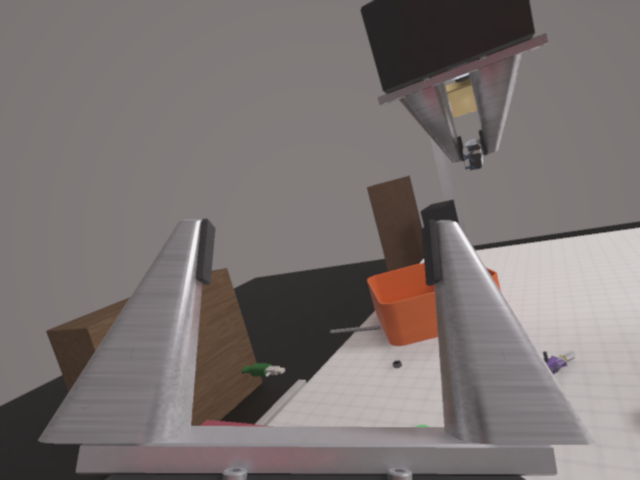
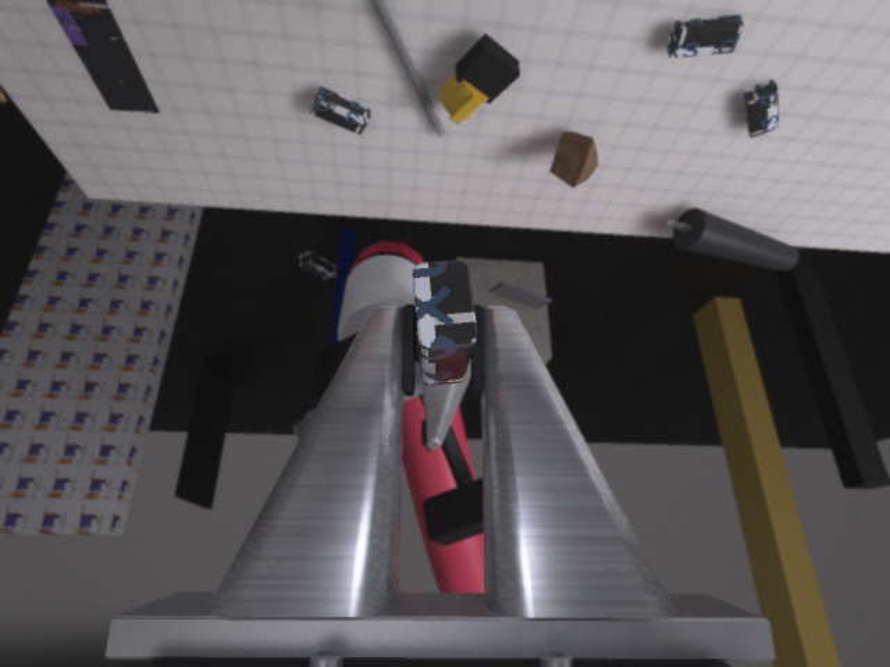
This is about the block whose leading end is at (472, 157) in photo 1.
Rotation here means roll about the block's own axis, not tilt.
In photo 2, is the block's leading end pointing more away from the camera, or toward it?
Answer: away

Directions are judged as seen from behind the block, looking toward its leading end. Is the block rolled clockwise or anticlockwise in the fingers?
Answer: anticlockwise

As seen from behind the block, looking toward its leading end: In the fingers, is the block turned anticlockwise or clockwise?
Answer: anticlockwise

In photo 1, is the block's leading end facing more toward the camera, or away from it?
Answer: toward
